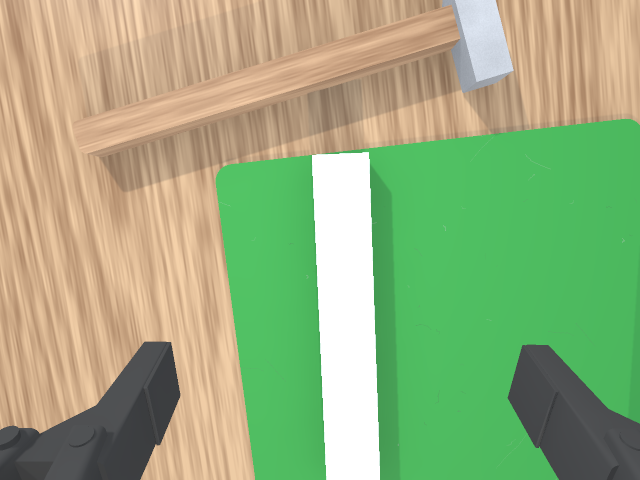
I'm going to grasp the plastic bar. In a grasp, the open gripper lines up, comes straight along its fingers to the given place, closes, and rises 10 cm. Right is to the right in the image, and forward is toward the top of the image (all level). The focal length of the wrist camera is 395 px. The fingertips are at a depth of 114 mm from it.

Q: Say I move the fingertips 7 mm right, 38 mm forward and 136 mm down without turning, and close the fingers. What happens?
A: It's held firmly, and lifts cleanly.
